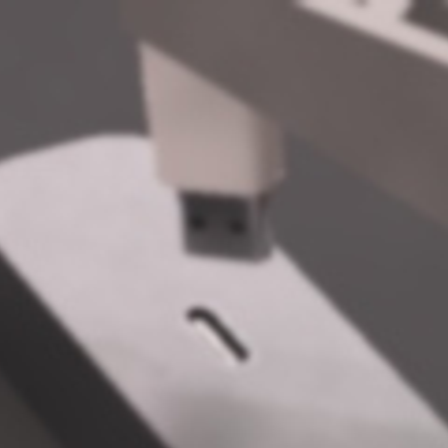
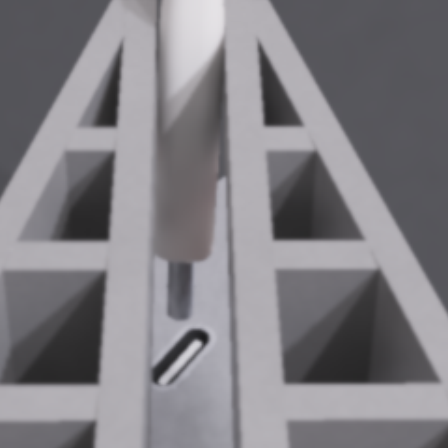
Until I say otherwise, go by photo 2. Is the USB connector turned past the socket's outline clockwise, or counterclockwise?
counterclockwise

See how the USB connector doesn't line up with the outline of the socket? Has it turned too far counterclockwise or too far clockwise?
counterclockwise

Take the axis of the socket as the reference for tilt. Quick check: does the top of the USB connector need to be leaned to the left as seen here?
Yes.

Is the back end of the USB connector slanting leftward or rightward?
It slants rightward.

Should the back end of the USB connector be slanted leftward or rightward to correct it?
It should be slanted leftward.

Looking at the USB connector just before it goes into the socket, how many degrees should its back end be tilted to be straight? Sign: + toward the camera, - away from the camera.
+14°

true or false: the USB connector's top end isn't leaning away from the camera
false
